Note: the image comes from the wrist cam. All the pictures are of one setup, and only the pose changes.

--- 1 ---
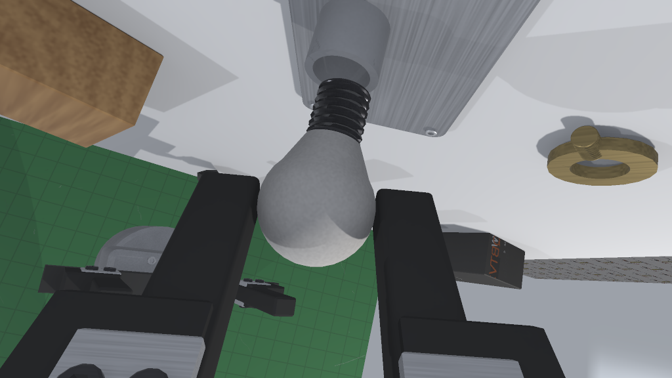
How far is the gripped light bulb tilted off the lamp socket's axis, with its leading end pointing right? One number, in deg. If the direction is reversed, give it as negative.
-0.8
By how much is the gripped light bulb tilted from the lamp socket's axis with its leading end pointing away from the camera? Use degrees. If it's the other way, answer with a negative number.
-0.5
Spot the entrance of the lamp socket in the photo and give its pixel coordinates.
[341, 74]

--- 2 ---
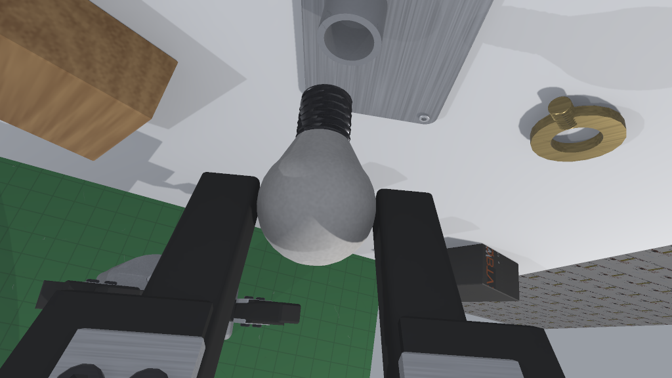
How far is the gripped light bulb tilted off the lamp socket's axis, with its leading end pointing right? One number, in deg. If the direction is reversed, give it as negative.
-6.2
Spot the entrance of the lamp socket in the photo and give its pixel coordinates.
[348, 41]

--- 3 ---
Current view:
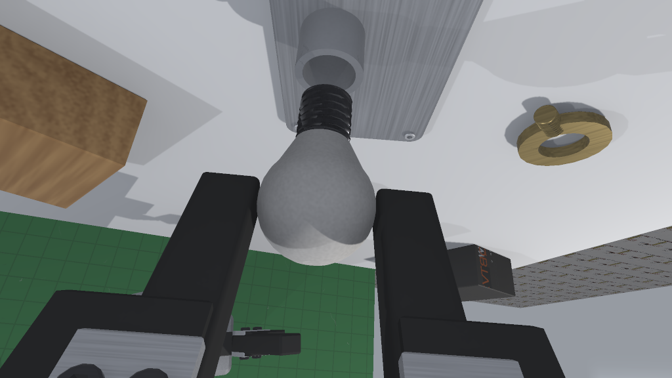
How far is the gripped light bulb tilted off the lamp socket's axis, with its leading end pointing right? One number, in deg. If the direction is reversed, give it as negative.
0.0
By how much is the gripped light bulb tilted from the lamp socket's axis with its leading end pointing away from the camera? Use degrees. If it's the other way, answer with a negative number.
0.0
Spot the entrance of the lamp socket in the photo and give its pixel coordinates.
[329, 75]

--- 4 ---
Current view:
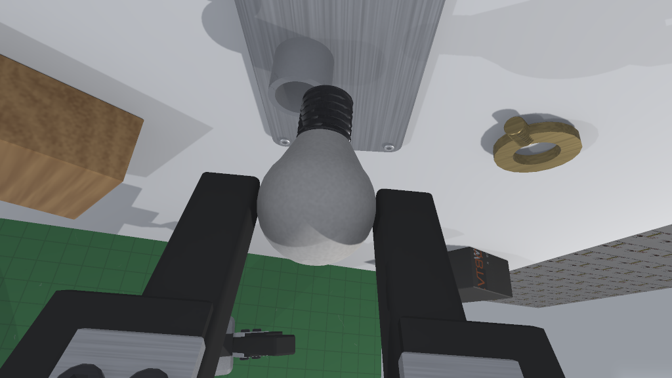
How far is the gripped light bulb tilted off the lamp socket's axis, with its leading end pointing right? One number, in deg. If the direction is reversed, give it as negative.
+0.6
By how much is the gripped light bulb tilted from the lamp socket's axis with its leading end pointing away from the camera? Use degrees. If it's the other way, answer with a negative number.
+0.9
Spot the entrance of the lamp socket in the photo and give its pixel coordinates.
[299, 98]

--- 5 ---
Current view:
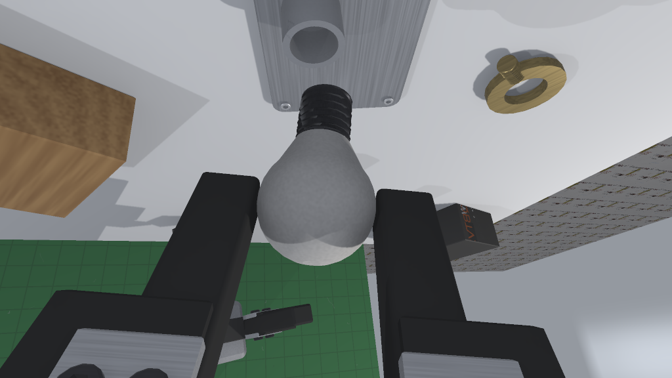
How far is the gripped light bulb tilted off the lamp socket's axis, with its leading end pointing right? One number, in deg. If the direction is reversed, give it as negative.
+8.9
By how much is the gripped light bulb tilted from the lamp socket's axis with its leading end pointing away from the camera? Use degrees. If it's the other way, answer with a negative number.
+1.4
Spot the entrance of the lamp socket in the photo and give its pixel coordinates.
[314, 46]

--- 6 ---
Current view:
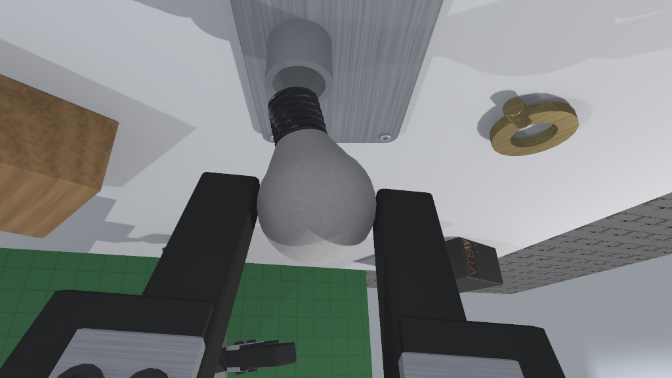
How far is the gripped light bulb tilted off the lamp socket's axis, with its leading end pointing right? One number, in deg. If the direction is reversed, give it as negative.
-11.7
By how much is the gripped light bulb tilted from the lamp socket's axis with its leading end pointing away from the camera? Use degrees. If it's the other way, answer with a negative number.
+2.4
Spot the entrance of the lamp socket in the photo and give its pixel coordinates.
[299, 85]

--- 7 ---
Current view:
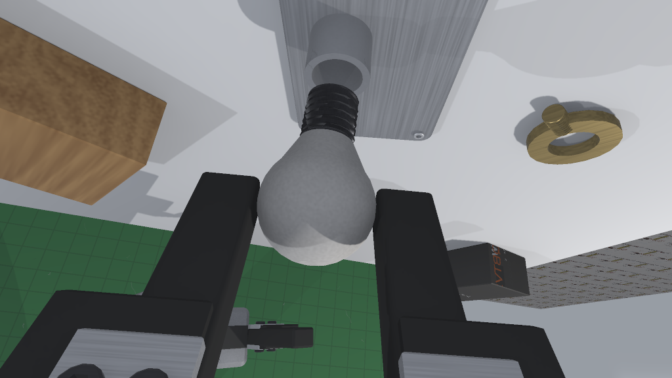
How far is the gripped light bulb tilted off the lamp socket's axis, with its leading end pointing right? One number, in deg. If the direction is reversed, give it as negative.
+2.1
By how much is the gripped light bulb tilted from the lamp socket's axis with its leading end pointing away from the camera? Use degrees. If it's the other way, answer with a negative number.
-1.0
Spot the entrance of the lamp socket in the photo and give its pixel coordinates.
[337, 78]
